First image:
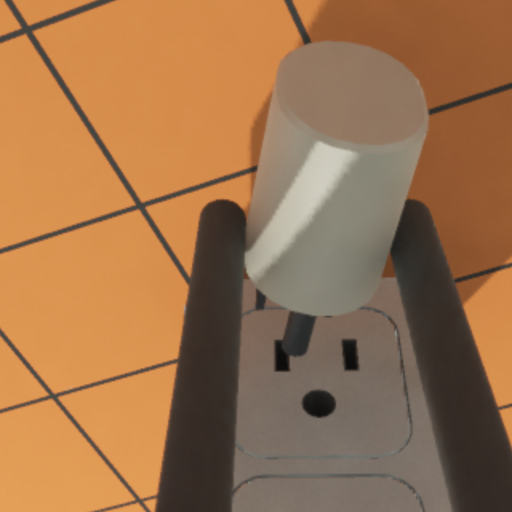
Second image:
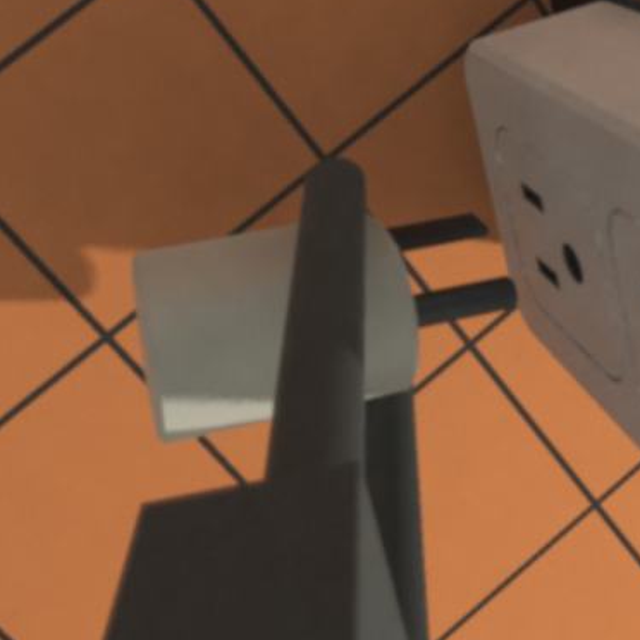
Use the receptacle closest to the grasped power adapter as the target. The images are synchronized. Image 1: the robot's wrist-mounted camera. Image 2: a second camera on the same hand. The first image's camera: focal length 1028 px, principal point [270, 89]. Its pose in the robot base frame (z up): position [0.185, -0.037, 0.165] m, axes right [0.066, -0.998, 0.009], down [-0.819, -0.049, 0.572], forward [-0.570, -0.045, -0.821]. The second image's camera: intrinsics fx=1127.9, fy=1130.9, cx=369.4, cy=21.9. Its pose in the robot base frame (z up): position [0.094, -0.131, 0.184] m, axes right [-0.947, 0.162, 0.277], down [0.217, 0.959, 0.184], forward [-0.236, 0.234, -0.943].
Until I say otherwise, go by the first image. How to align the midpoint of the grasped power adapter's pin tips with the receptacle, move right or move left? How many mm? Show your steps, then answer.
Leading end at [293, 322], receptacle at [317, 376]
Gap along the axis ≈ 7.8 mm
Pushed straight in, it lands at [293, 351]
Its miss has a component of 25.1 px left
Scale that way ≈ 5.44 px/mm
Offset = 25.1 / 5.44 = 4.6 mm
Final answer: right, 4.6 mm
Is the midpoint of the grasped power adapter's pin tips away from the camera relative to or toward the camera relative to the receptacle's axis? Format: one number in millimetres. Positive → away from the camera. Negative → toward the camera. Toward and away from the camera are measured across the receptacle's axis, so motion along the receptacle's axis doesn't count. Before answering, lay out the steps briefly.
The first image: leading end at [293, 322], receptacle at [317, 376]
The second image: leading end at [496, 275], receptacle at [554, 247]
Let g be the gap along the axis, d the offset away from the first image's camera, and s the offset to the right in the first image
s ≈ -4.6 mm
In the first image it looks 9.3 mm out along the axis: 0.64 g + 0.77 d + 0.01 s = 9.3
In the second image it looks 9.6 mm out along the axis: 0.95 g + 0.26 d - 0.16 s = 9.6
Solving: g = 7.8 mm, d = 5.7 mm
Final answer: 5.7
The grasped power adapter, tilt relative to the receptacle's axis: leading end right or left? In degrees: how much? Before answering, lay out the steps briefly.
Leading end at [293, 322]
50 mm back along its center line: [349, 104]
If it were straight, that would be at [297, 99]
The difference has a component of 51.8 px right
At about 6.49 px/mm, that's 51.8 / 6.49 = 8.0 mm
Its tail end leans asin(8.0 / 50) = 9° that way, so its leading end points left
Final answer: left, 9°
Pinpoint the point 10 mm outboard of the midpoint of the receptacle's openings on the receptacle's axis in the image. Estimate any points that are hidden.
[318, 339]
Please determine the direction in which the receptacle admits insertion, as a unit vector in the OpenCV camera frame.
[0.00, 0.82, 0.57]
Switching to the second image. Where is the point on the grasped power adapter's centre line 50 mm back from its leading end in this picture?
[164, 342]
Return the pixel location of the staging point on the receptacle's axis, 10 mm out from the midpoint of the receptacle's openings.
[492, 270]
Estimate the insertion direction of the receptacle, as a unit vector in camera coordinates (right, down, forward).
[0.93, -0.28, 0.22]
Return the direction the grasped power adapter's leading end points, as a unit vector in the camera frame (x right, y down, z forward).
[0.96, -0.13, 0.26]
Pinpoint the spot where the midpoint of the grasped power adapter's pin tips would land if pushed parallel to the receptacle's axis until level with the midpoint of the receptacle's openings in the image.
[542, 258]
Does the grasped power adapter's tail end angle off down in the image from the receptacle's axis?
no
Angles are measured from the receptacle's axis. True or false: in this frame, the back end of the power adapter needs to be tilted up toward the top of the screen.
False
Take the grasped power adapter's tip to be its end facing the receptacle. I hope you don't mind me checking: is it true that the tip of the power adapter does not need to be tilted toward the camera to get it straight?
No
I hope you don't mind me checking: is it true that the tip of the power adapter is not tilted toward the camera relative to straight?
Yes
